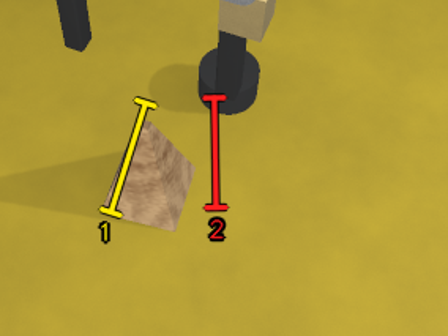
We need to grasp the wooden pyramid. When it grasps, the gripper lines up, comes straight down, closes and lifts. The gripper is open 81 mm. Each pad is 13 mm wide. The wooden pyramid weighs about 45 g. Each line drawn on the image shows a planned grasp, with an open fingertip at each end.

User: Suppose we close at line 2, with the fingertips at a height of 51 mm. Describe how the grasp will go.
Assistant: The fingers miss it, and close on air.
